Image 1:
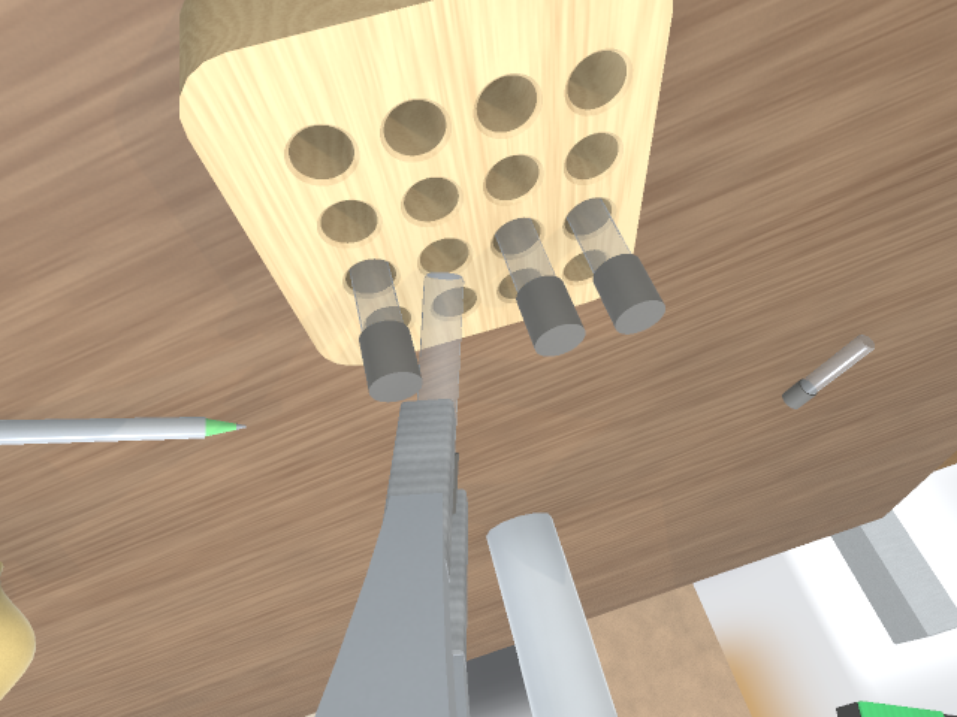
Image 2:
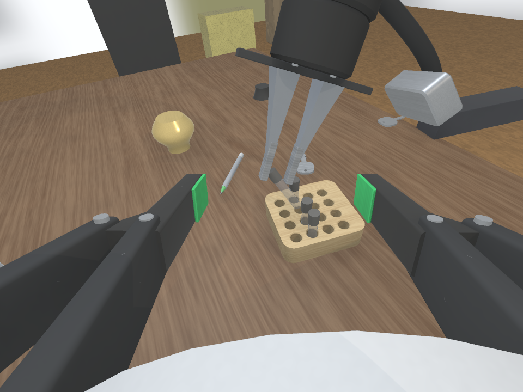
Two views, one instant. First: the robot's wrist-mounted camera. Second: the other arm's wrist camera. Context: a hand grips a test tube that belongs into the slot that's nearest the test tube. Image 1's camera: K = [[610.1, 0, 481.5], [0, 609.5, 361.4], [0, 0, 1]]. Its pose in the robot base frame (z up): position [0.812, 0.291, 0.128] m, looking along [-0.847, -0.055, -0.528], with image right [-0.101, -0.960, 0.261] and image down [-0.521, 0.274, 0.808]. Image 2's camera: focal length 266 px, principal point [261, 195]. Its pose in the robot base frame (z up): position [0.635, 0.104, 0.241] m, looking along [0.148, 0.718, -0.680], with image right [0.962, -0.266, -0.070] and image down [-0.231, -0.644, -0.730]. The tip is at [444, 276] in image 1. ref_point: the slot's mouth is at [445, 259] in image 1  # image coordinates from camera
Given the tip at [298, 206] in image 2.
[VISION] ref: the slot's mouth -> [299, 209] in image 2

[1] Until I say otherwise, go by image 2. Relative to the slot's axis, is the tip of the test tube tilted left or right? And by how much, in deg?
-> right, 34°

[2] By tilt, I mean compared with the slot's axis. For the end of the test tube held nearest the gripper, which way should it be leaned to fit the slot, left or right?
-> right

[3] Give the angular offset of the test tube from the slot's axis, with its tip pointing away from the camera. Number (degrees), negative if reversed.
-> -8

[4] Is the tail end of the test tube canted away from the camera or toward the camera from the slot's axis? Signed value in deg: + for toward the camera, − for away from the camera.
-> -8

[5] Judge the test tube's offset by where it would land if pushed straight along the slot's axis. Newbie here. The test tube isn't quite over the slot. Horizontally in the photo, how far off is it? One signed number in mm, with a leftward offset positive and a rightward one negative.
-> +1.6 mm

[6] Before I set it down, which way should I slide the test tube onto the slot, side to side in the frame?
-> Right

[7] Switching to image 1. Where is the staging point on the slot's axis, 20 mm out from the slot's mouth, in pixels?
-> [468, 330]

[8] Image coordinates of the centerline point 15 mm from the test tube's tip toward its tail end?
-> [440, 344]

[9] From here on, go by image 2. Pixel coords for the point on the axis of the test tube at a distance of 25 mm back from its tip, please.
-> [285, 189]

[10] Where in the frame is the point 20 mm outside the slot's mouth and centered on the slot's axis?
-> [300, 195]

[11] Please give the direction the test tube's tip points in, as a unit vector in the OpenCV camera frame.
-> [0.59, 0.70, 0.40]

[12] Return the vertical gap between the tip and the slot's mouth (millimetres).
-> 3.6 mm

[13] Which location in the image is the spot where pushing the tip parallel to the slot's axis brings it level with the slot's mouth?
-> [298, 208]

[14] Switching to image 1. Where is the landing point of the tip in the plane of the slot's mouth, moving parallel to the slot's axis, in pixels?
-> [440, 264]

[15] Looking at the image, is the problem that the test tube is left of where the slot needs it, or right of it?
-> It's left of it.

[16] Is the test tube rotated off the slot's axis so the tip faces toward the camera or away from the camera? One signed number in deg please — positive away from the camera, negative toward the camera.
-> -28

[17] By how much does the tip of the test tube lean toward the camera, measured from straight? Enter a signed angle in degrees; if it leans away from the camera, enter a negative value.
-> 28°
